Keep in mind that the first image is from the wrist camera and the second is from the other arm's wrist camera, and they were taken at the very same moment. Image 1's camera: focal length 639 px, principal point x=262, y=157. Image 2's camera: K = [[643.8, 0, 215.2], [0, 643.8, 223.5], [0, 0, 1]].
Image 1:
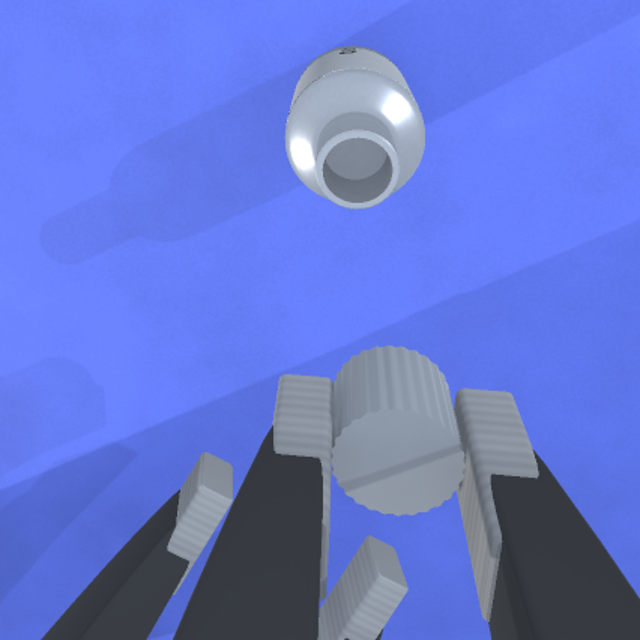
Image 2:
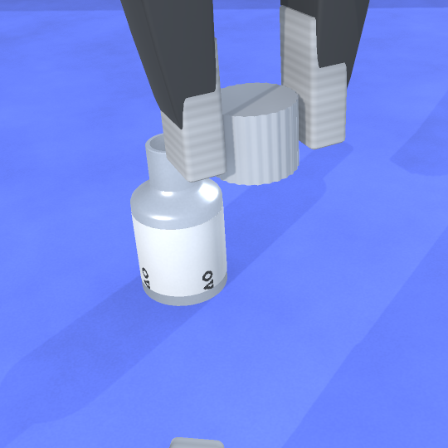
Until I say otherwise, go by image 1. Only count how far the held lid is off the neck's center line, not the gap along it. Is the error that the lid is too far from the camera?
Yes

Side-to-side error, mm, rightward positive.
1.4 mm

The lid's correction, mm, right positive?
-1.4 mm
